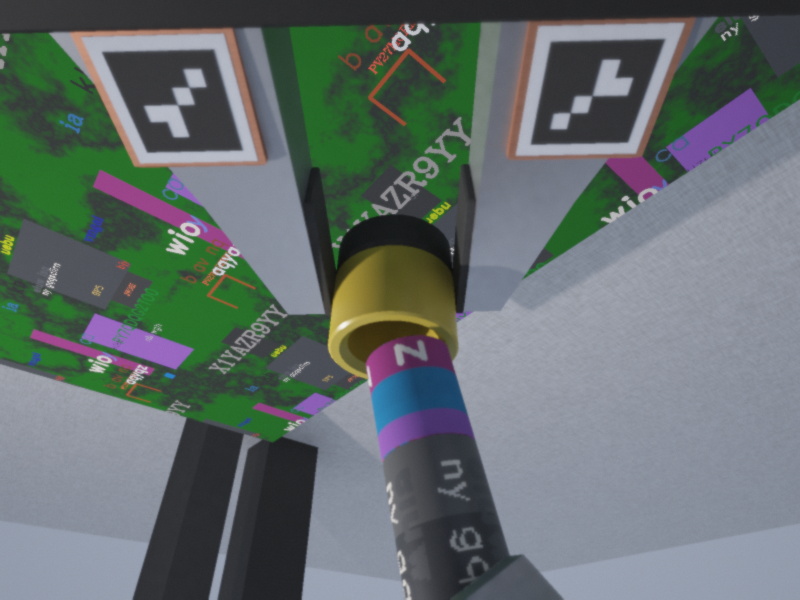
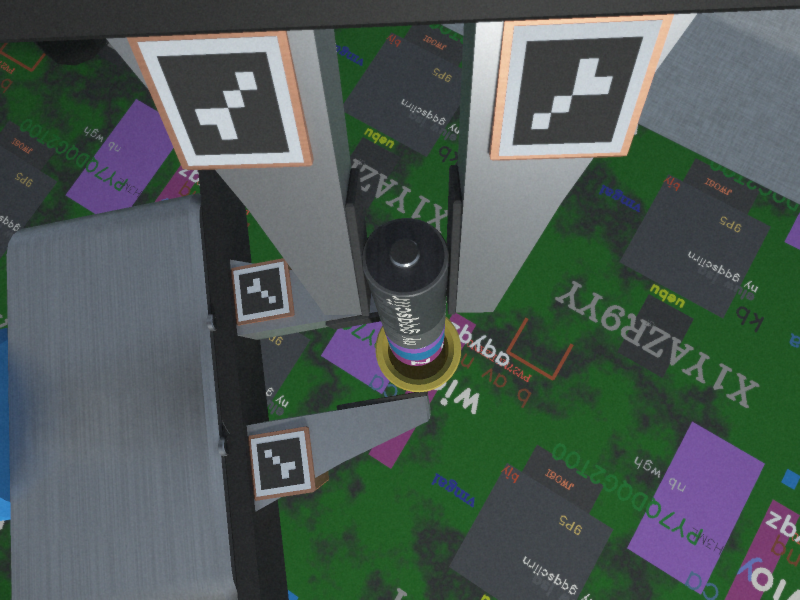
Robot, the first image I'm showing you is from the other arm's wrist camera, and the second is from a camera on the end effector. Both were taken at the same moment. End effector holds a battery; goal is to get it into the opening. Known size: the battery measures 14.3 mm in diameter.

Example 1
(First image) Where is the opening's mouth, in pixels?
(393, 351)

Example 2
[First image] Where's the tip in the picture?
(407, 358)

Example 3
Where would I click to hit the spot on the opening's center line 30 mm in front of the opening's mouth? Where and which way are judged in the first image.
(390, 542)

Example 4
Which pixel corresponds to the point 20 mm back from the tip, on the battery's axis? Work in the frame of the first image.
(434, 474)

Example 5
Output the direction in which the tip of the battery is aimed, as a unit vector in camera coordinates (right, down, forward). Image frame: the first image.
[-0.18, -0.77, 0.62]

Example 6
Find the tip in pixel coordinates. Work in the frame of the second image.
(416, 339)

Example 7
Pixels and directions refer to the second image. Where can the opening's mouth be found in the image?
(418, 348)

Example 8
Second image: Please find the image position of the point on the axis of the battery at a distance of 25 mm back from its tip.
(411, 306)

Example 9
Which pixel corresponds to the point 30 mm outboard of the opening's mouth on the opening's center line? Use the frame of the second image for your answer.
(419, 338)

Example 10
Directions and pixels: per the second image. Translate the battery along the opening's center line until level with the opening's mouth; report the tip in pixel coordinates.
(416, 339)

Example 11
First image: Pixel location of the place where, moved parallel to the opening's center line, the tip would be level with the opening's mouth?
(407, 351)

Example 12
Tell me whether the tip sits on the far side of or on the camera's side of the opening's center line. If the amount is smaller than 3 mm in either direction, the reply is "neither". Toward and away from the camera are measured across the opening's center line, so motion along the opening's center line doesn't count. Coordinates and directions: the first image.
neither

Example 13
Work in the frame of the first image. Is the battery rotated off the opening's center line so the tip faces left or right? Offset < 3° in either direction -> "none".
left

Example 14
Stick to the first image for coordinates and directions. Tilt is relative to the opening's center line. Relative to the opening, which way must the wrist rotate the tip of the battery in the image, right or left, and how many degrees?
Right, 10.9 degrees

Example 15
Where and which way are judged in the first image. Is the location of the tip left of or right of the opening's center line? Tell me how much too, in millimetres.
2 mm right

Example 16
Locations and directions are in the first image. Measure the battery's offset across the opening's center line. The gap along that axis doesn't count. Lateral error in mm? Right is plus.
2 mm

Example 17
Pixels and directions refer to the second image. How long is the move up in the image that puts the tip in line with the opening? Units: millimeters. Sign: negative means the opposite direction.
-2

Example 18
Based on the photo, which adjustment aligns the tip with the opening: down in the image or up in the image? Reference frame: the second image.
down
